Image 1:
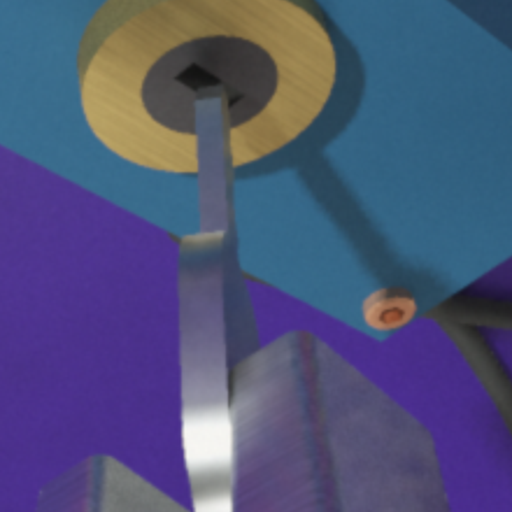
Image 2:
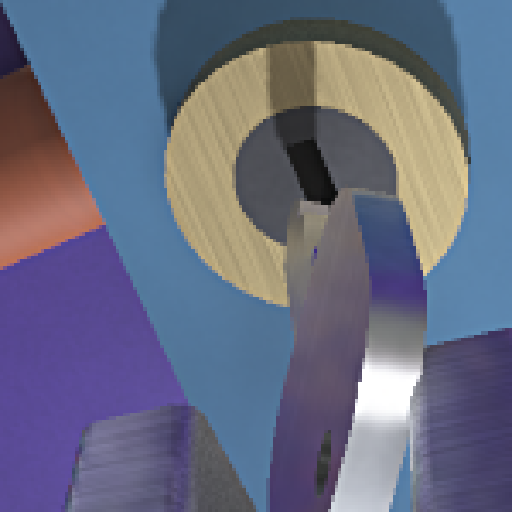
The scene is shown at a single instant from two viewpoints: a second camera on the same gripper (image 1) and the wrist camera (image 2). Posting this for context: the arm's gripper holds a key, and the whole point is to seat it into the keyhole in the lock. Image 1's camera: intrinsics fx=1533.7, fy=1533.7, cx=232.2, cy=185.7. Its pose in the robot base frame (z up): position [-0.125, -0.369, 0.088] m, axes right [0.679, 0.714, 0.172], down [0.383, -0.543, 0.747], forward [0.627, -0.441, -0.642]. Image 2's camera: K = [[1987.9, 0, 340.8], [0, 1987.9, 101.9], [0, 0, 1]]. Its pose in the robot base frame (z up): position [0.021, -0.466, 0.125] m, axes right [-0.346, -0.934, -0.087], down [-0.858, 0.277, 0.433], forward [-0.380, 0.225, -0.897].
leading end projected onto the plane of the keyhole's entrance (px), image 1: (208, 73)
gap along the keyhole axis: 2 mm
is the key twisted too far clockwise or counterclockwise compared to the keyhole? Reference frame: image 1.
clockwise
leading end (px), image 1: (212, 92)
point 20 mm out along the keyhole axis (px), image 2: (286, 318)
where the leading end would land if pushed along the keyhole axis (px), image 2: (308, 198)
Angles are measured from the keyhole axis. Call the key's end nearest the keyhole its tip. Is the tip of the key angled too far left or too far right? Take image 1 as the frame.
Too far right
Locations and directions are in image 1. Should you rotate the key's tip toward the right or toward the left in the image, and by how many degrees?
Toward the left, 8°
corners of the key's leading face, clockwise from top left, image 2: (293, 198), (323, 204), (317, 228), (287, 223)
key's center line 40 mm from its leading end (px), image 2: (354, 488)
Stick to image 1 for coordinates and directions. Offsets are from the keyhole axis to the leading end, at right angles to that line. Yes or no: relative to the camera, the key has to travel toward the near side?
No
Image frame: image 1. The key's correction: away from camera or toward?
Away from the camera.
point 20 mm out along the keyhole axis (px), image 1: (248, 255)
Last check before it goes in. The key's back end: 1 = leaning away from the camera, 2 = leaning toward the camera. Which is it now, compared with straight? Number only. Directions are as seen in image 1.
1
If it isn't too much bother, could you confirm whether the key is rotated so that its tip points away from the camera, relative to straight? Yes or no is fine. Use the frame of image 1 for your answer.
No
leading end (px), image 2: (305, 213)
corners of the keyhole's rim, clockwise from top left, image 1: (173, 78), (193, 61), (245, 94), (226, 110)
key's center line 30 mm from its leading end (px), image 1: (228, 401)
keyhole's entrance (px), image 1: (210, 86)
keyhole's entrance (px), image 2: (315, 180)
